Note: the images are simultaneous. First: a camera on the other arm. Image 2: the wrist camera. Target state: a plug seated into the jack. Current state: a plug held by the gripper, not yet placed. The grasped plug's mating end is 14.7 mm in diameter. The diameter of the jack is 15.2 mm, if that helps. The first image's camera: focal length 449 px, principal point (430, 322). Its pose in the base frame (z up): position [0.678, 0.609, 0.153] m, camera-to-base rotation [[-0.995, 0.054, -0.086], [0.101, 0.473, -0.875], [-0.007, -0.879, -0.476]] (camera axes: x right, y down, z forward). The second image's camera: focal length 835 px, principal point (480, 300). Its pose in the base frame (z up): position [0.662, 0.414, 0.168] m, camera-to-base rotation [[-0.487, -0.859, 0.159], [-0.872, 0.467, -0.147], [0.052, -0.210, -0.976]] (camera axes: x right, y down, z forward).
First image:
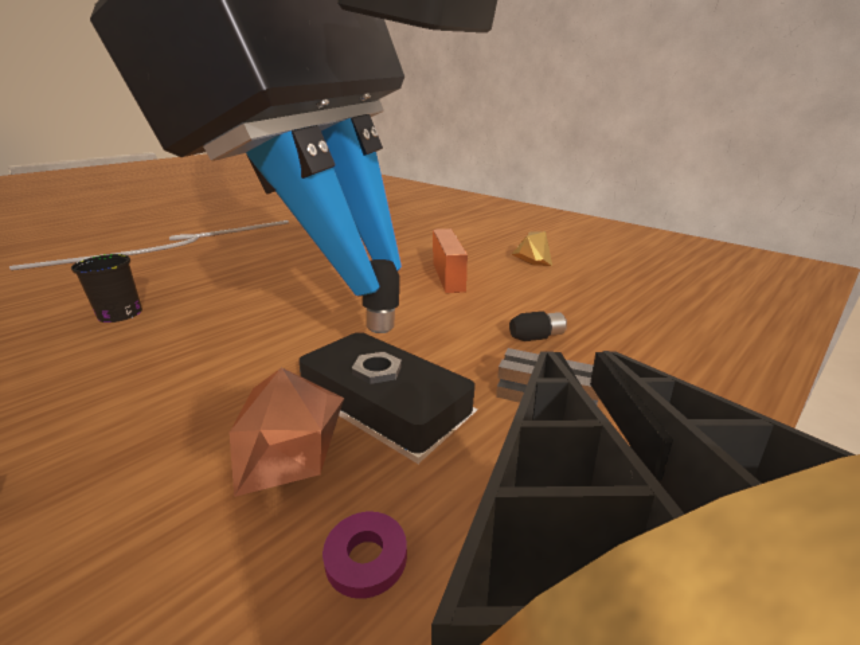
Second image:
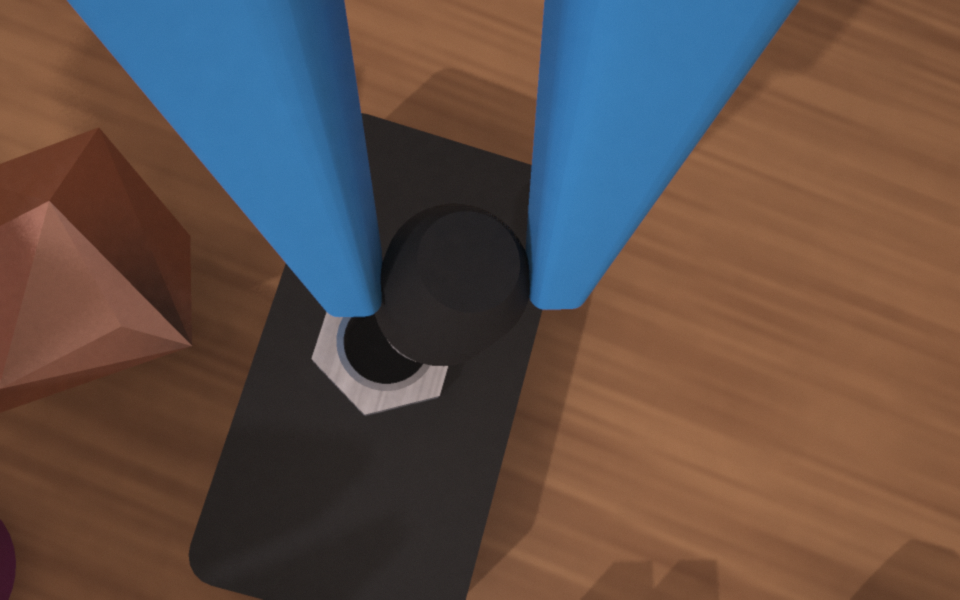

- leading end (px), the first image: (380, 329)
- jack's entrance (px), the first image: (377, 363)
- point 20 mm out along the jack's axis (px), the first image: (376, 329)
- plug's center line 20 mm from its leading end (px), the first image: (380, 292)
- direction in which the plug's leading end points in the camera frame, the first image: [-0.05, 0.94, 0.35]
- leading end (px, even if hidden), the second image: (425, 318)
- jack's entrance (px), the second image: (387, 341)
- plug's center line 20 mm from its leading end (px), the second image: (446, 291)
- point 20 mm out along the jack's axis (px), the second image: (388, 322)
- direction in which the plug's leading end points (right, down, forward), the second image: [-0.20, 0.21, 0.96]
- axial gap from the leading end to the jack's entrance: 17 mm
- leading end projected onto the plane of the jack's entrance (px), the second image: (420, 334)
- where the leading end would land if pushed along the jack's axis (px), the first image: (380, 358)
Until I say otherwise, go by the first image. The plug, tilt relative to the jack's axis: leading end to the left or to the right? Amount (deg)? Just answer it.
1° left
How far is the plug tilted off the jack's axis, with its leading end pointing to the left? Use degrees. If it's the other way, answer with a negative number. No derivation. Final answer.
1
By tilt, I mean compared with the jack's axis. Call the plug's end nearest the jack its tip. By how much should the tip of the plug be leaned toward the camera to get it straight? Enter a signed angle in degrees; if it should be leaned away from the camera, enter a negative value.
-5°
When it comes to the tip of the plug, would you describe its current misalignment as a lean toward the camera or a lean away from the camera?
Toward
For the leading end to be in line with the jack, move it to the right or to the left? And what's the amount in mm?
2 mm left
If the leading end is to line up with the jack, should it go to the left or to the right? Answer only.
left
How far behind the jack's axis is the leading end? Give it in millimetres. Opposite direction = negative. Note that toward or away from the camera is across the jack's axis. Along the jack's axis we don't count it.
6
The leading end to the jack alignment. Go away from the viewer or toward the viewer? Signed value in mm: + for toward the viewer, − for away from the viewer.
6
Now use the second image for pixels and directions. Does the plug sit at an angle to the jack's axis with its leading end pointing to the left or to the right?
left
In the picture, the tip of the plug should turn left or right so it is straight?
right
